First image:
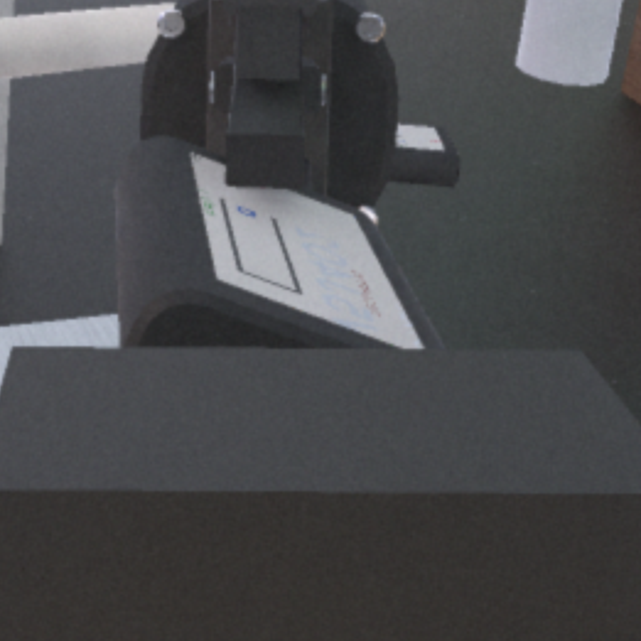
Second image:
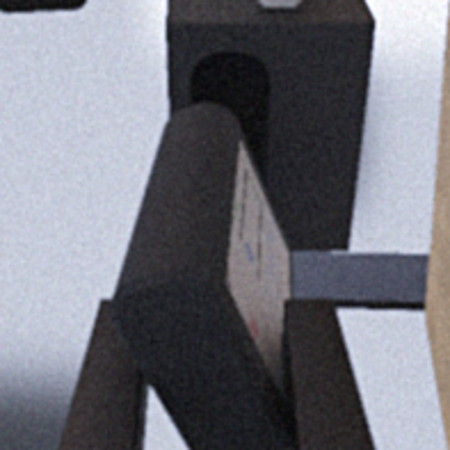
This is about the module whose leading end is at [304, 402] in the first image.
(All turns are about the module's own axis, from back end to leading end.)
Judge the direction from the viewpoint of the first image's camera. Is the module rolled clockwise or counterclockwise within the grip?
Clockwise
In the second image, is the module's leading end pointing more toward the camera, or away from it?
Away
